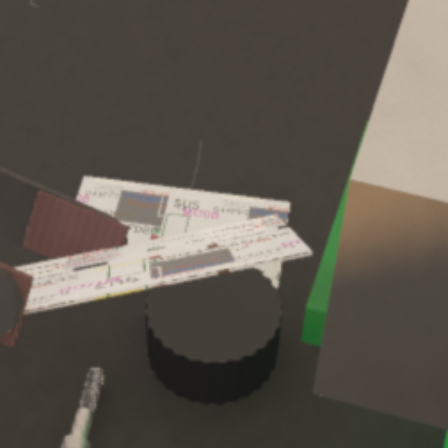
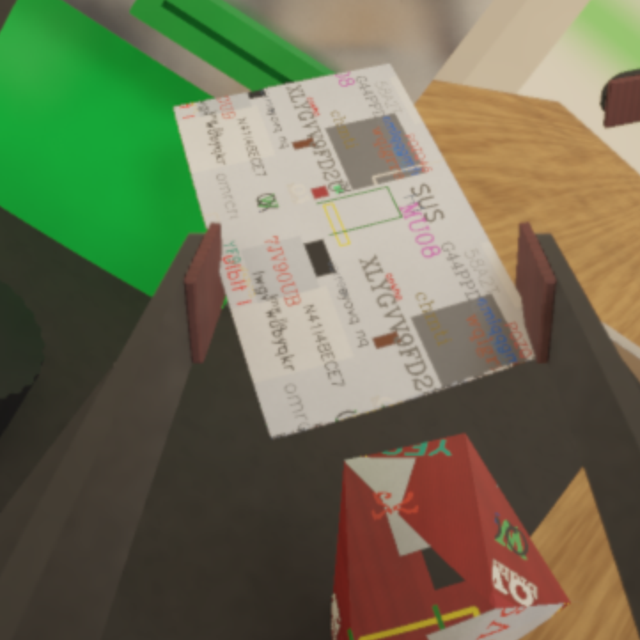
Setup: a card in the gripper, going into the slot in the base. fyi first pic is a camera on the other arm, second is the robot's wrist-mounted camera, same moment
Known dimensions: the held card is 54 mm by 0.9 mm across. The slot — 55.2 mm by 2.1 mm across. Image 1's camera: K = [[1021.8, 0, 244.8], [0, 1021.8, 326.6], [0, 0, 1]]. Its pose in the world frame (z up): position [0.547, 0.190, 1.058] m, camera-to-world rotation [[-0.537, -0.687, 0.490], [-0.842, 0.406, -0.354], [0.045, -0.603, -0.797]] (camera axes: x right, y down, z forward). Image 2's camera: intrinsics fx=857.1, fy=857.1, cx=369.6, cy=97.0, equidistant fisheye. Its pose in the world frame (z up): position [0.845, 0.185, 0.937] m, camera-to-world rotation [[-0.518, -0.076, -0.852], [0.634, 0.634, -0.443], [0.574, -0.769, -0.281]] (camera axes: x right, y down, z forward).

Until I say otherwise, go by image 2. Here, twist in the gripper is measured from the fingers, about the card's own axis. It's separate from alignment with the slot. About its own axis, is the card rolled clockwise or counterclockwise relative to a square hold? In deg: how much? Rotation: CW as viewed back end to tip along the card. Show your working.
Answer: Across its tip, its midline runs from (179, 107) to (384, 65)
Square in the fingers, that would run from (180, 110) to (384, 61)
So it's rolled about 3° clockwise
Final answer: clockwise, 3°

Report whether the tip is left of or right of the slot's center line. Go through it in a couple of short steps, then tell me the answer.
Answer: Tip at (284, 85), slot at (255, 62)
Gap along the axis ≈ 9.5 mm
Pushed straight in, it lands at (286, 72)
Its miss has a component of 32.8 px right
Scale that way ≈ 3.99 px/mm
Offset = 32.8 / 3.99 = 8.2 mm
Final answer: right

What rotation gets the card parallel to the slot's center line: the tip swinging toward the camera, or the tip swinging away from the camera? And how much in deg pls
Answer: away, 17°

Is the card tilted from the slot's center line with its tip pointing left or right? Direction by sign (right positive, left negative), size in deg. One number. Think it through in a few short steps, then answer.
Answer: Tip at (284, 85)
50 mm back along its center line: (351, 245)
If it were straight, that would be at (266, 178)
The difference has a component of 103.1 px right
At about 5.15 px/mm, that's 103.1 / 5.15 = 20.0 mm
Its back end leans asin(20.0 / 50) = 24° that way, so its tip points left
Final answer: -24

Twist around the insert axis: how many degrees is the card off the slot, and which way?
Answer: 37°, counterclockwise

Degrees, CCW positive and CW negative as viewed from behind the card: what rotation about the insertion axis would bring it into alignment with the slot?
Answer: -37°

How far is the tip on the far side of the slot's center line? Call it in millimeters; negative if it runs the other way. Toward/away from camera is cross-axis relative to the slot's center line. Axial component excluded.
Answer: 0.7

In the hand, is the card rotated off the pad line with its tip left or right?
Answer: left
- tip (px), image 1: (293, 232)
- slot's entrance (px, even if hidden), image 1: (336, 224)
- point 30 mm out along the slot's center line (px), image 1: (223, 197)
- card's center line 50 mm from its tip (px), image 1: (95, 272)
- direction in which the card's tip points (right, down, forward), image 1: [0.98, -0.21, 0.06]
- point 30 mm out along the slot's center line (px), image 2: (242, 106)
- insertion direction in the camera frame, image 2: [-0.03, -0.36, 0.93]
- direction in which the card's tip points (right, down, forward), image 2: [-0.34, -0.65, 0.68]
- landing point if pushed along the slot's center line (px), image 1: (330, 241)

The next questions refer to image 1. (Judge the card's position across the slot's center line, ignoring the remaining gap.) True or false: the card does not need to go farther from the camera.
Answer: False

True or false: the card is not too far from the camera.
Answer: True
